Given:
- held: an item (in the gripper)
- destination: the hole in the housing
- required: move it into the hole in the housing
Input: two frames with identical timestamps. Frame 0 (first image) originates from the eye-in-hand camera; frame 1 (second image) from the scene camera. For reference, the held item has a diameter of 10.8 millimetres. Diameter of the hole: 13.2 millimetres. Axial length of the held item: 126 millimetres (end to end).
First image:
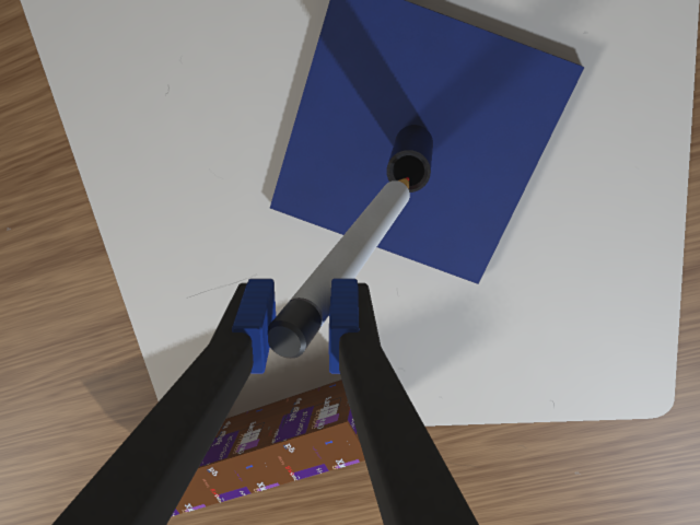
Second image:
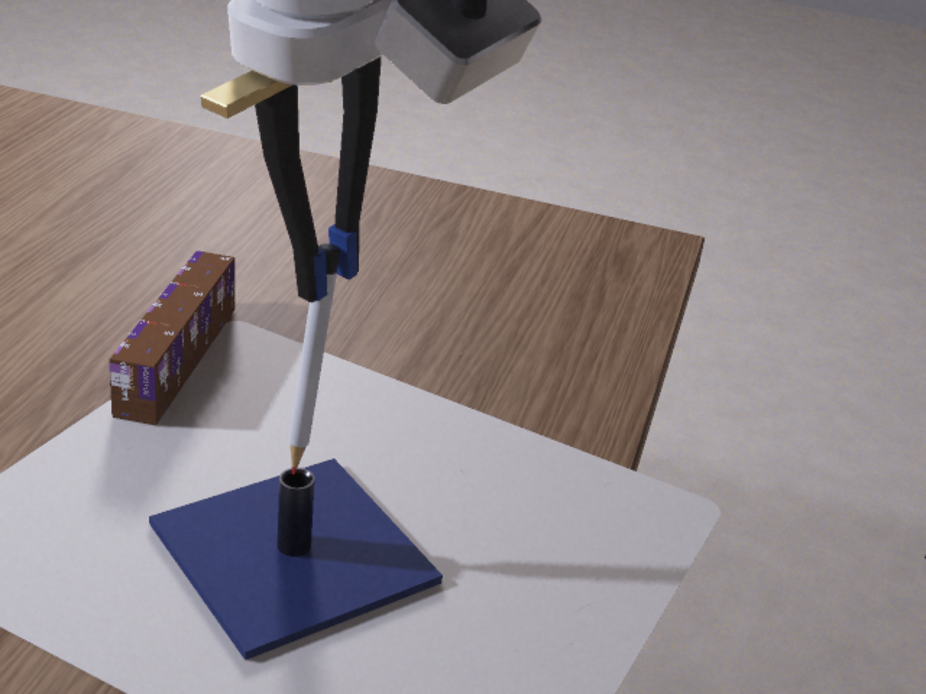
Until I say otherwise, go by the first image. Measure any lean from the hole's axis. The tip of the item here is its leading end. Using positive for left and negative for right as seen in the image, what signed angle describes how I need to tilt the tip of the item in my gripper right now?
10.0°
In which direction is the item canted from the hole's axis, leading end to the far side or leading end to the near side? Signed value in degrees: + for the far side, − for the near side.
-2.8
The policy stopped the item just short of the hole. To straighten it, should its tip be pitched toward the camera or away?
Its tip should be pitched away from the camera.
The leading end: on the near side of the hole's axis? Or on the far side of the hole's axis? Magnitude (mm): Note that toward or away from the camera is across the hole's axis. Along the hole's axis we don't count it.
2.7 mm to the far side
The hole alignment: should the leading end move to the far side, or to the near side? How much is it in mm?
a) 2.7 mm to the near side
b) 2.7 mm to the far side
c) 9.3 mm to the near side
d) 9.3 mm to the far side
a
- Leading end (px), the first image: (407, 178)
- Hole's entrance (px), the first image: (408, 171)
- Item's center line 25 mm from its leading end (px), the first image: (391, 199)
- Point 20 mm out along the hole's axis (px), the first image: (405, 187)
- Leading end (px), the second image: (293, 473)
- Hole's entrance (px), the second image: (297, 478)
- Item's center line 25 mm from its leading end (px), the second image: (300, 431)
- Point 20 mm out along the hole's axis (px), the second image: (298, 447)
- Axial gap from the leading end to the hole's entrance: 1.2 mm
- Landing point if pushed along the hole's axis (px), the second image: (293, 475)
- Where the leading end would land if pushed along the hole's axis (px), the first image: (407, 178)
